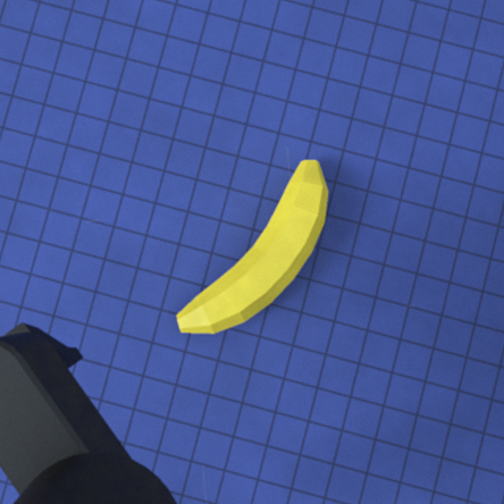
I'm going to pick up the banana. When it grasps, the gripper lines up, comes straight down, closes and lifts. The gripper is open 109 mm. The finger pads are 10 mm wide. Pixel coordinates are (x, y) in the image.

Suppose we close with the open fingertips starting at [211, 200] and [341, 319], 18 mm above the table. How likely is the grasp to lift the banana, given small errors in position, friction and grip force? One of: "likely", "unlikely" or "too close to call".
too close to call
